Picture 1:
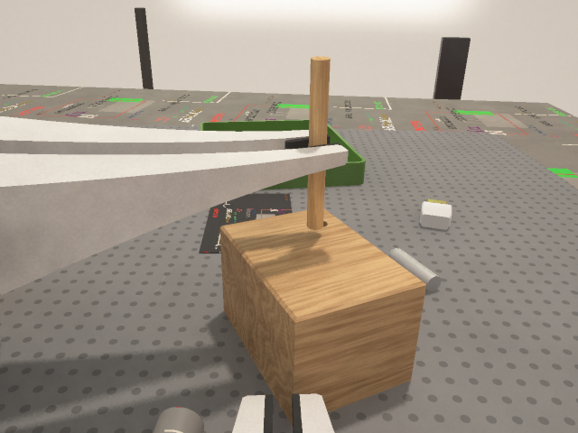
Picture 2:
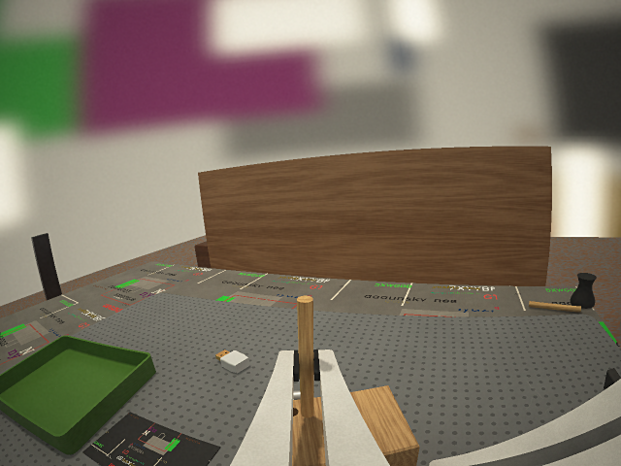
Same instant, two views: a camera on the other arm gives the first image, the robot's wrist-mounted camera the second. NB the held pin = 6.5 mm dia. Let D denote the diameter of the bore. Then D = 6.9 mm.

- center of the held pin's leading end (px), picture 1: (314, 225)
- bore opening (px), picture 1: (319, 223)
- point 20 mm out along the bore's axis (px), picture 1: (321, 178)
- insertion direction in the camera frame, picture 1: [-0.02, 0.91, 0.42]
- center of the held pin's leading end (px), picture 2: (307, 413)
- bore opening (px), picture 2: (291, 411)
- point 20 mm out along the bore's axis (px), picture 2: (286, 382)
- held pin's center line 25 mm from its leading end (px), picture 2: (306, 375)
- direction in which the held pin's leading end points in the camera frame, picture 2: [0.01, 0.97, 0.24]
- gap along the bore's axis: 3.8 mm
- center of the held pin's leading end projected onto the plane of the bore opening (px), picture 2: (308, 418)
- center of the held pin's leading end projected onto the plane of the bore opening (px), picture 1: (314, 234)

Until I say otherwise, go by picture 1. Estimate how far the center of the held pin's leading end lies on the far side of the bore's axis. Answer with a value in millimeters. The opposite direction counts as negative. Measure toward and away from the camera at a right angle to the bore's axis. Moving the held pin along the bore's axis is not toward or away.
-10.1

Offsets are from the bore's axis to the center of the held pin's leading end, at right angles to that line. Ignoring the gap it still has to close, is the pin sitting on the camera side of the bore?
Yes

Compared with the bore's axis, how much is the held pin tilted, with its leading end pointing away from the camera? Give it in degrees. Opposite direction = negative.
5

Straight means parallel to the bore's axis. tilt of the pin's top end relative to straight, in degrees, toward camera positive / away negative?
+5°

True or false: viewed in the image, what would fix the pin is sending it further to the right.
True

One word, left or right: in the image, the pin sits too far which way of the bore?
left

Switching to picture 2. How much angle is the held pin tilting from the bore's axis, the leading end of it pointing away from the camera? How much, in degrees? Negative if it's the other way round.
3

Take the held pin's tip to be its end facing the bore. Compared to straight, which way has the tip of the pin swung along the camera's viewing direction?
Away from the camera
